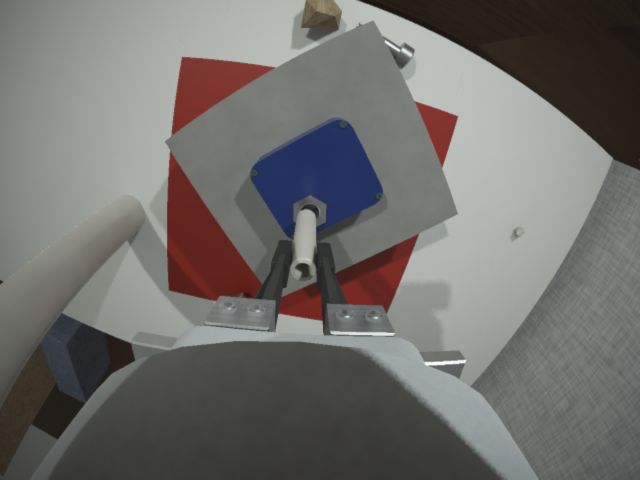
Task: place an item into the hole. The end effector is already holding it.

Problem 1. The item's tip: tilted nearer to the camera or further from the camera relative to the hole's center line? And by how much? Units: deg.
Further, 1.7°

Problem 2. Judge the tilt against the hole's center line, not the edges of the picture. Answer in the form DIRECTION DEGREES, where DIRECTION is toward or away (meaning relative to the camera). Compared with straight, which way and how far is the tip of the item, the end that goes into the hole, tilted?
away 1.7
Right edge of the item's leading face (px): (315, 218)
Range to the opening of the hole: 25.0 cm
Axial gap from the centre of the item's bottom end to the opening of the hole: 14 mm
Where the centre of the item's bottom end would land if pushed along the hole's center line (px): (306, 211)
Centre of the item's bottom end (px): (306, 218)
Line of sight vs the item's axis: 20.8°

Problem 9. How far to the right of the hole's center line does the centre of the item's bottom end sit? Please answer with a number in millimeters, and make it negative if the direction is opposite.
-2

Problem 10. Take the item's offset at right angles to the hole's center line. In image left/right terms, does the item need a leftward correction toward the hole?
No
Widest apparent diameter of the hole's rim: 19 px
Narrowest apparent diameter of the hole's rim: 17 px
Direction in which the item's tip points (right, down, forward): [-0.02, -0.42, 0.91]
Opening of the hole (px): (309, 213)
